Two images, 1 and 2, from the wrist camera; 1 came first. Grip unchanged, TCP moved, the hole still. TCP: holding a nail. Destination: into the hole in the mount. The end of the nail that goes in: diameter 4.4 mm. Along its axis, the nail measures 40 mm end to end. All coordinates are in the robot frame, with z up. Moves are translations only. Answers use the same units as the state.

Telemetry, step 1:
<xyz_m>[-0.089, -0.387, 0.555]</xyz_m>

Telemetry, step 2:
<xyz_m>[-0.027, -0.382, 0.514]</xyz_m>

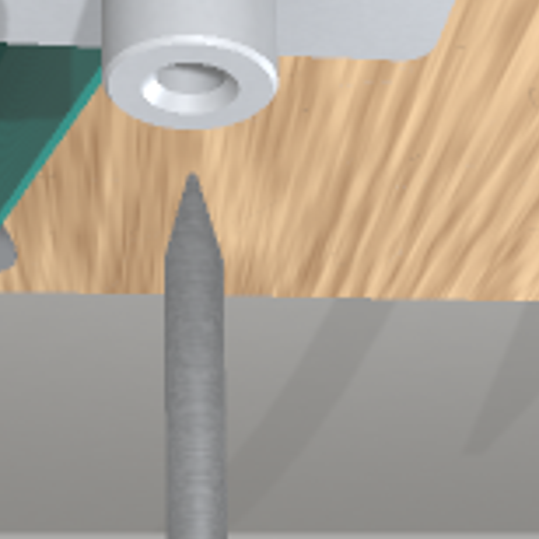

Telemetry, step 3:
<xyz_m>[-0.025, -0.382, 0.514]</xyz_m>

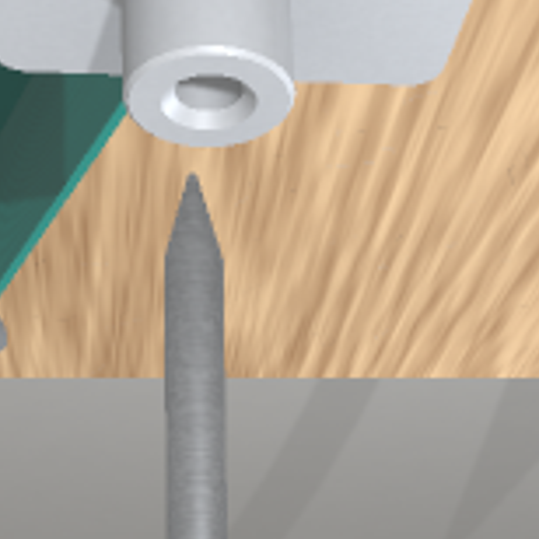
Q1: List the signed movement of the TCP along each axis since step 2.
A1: [0.002, 0.000, 0.000]
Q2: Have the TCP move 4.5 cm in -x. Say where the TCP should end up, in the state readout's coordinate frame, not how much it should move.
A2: [-0.070, -0.382, 0.514]
